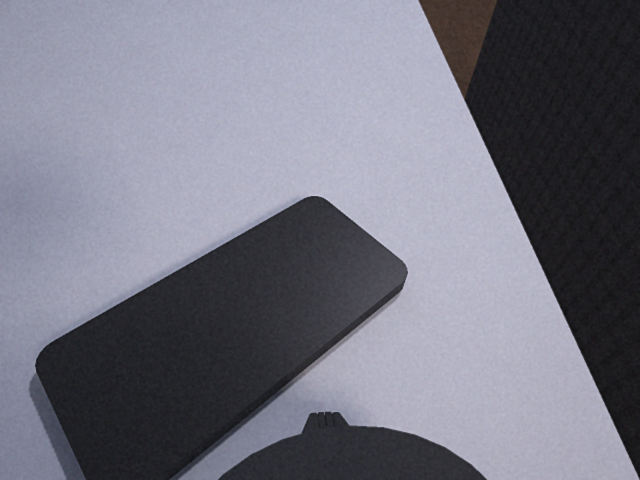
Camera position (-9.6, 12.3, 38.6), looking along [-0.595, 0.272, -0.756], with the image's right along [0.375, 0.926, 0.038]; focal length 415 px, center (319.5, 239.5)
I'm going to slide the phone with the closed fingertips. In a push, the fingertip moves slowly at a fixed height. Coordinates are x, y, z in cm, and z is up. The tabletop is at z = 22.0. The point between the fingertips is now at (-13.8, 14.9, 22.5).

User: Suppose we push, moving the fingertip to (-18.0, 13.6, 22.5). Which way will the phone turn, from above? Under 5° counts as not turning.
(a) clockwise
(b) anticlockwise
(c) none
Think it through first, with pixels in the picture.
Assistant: The push goes from (324, 426) to (258, 340).
In the picture, it goes mostly up.
The center of mass is at (241, 314).
The push's line passes through the center of mass.
Pushing up, through the center of mass, slides it with almost no turn.
Answer: c

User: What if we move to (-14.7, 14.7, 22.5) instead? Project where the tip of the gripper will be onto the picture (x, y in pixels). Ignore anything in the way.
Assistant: (311, 404)
